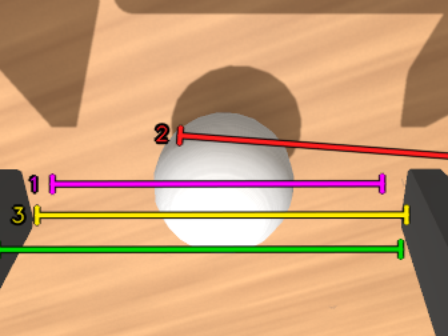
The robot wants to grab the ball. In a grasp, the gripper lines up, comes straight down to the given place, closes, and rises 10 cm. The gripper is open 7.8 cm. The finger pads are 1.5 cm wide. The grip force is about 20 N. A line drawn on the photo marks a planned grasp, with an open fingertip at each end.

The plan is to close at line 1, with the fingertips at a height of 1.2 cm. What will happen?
It's held firmly, and lifts cleanly.
